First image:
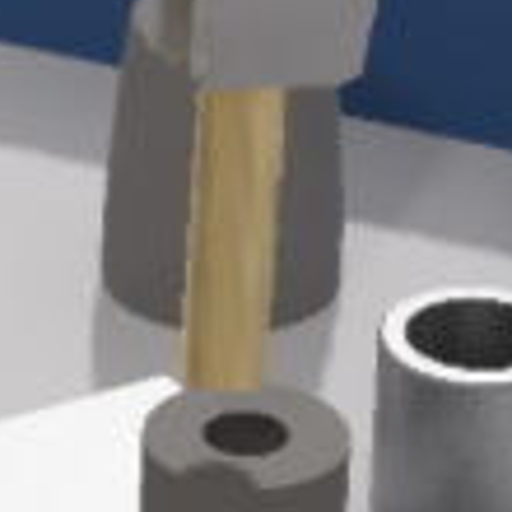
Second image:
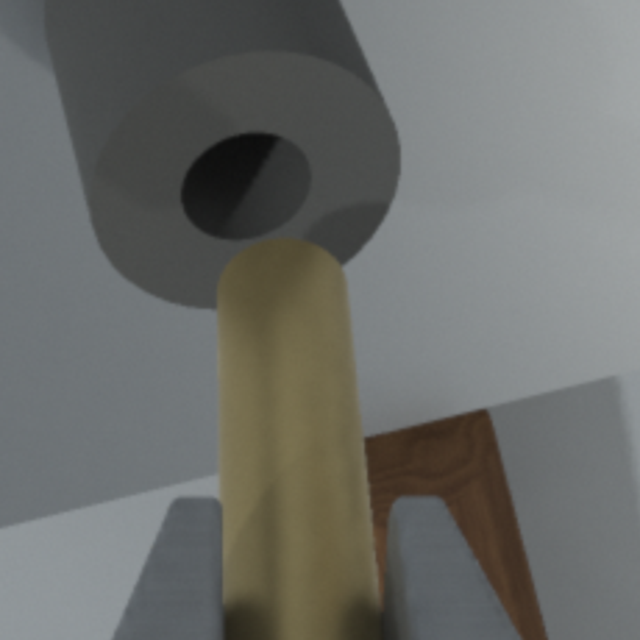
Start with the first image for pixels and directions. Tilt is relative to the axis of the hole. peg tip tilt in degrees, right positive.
-2
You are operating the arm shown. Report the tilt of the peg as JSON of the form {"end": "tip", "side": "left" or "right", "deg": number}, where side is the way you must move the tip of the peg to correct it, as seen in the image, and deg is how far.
{"end": "tip", "side": "right", "deg": 2}
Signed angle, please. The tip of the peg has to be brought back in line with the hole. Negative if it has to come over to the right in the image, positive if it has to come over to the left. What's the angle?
-2°
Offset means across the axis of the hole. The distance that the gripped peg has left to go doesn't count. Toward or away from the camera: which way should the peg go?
Away from the camera
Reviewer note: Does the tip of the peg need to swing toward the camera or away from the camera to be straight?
The tip needs to swing 13° away from the camera.
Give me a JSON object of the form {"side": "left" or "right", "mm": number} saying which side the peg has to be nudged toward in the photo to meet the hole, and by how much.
{"side": "right", "mm": 3}
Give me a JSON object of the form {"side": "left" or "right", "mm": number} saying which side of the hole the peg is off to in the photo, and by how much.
{"side": "left", "mm": 3}
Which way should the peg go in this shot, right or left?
It should go right.
